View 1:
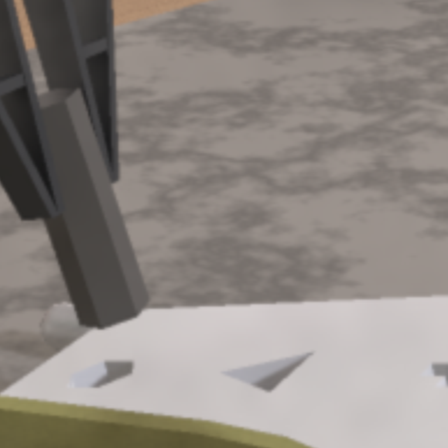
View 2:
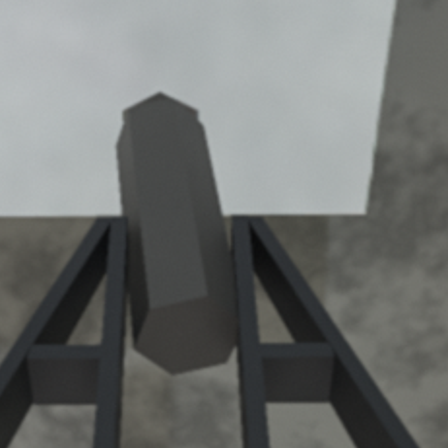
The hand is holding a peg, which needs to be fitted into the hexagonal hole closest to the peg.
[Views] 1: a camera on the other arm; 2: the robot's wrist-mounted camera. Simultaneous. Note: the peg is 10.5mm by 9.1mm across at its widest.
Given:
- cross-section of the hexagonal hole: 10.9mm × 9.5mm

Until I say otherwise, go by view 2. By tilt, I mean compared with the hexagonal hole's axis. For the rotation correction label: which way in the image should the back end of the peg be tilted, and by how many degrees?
Left, 5°
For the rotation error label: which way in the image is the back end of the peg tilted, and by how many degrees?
Right, 5°
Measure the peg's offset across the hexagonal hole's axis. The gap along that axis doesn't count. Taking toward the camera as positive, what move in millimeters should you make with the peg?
-5.4 mm
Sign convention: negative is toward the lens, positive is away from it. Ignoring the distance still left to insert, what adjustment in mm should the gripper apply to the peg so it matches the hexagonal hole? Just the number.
5.4
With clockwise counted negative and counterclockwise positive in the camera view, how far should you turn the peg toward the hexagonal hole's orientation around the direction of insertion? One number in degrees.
+18°
